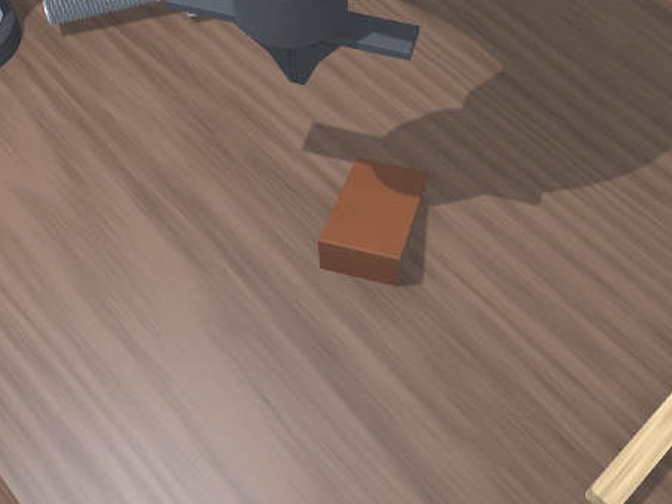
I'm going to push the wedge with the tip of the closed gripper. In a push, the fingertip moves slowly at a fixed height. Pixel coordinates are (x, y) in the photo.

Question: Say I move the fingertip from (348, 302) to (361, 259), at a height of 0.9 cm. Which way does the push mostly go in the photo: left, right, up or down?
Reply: up

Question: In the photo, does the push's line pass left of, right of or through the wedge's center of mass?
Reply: Through it

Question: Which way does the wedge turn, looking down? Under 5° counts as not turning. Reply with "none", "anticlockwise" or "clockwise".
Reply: none
